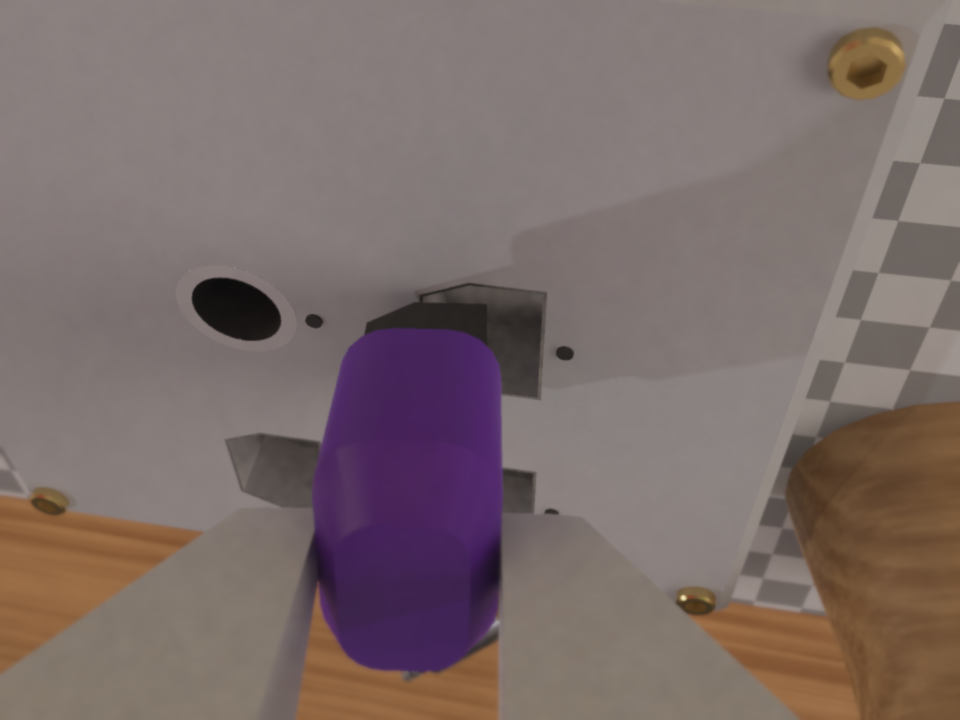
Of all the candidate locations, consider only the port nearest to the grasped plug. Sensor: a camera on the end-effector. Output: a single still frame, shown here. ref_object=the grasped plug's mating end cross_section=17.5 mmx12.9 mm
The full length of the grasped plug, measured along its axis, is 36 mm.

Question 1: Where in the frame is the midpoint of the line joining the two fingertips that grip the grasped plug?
(411, 525)
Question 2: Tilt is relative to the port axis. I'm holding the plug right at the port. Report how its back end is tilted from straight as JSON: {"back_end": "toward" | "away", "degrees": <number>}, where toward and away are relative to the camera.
{"back_end": "toward", "degrees": 21}
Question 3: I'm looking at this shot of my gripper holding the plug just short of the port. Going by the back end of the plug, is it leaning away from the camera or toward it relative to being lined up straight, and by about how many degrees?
Toward the camera, 21°
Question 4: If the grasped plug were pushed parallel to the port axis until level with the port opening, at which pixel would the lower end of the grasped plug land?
(436, 337)
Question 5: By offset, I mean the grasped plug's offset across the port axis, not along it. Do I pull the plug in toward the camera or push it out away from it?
Pull it in toward the camera, 1.2 mm.
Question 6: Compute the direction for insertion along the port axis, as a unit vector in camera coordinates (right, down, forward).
[0.17, -0.75, 0.64]
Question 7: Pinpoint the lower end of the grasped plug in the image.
(426, 371)
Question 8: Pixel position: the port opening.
(482, 341)
